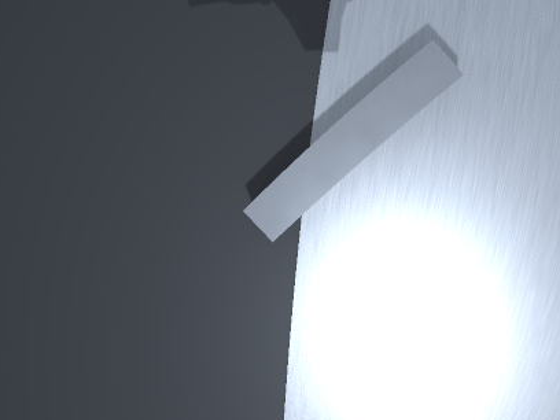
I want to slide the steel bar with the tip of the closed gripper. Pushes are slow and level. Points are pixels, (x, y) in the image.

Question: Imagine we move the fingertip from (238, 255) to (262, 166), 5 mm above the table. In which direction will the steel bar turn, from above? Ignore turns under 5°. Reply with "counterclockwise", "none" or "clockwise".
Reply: clockwise
